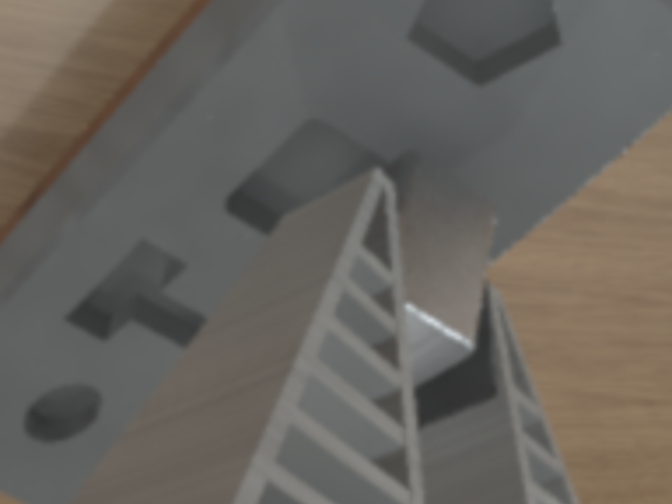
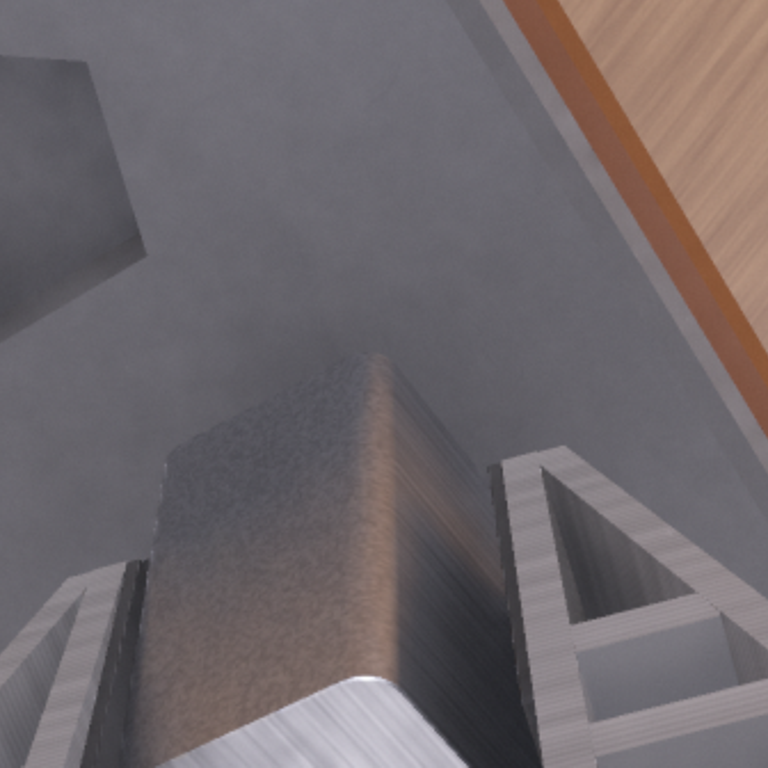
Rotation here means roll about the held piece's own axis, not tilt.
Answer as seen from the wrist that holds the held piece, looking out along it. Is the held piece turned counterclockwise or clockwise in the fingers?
counterclockwise
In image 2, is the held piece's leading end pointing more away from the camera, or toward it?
away
